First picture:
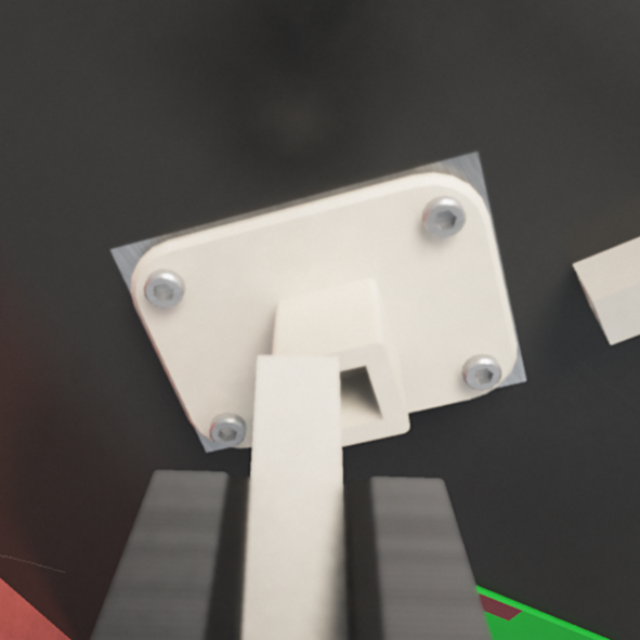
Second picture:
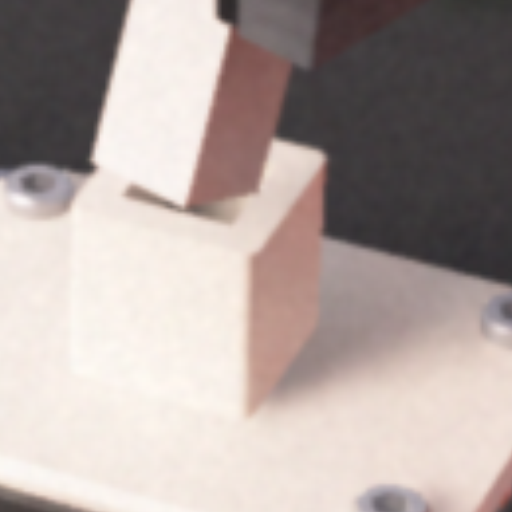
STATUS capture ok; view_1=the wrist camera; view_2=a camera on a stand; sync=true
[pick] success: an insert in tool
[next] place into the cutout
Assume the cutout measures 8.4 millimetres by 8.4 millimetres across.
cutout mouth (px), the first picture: [340, 400]
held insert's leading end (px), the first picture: [297, 377]
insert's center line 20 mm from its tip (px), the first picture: [295, 576]
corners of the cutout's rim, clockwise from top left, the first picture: [296, 381], [366, 365], [383, 419], [316, 434]
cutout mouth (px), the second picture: [199, 180]
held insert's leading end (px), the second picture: [175, 177]
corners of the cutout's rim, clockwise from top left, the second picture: [167, 135], [278, 164], [232, 226], [120, 196]
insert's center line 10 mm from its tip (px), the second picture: [209, 41]
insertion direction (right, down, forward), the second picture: [0.06, 0.85, 0.52]
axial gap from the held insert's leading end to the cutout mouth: 7.0 mm
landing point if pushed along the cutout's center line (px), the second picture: [173, 261]
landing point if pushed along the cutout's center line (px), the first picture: [299, 338]
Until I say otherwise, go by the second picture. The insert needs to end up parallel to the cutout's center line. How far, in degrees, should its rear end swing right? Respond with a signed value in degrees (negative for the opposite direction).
-11.8
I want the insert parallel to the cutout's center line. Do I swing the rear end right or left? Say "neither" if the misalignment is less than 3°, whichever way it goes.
left
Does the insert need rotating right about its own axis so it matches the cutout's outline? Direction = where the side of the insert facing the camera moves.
yes
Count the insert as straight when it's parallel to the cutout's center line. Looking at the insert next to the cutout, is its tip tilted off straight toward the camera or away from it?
Its tip is tilted off toward the camera.
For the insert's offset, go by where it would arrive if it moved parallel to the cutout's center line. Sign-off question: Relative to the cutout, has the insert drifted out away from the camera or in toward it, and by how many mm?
In toward the camera, 9.9 mm
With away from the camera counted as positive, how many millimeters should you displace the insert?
9.9 mm
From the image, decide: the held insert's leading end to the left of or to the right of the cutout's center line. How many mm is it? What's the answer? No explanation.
left, 1.6 mm
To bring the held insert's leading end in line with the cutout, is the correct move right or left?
right
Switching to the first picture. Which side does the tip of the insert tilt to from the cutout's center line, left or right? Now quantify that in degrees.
left, 0.5°
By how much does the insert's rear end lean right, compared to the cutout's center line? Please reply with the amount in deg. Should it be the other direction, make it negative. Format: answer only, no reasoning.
+0.5
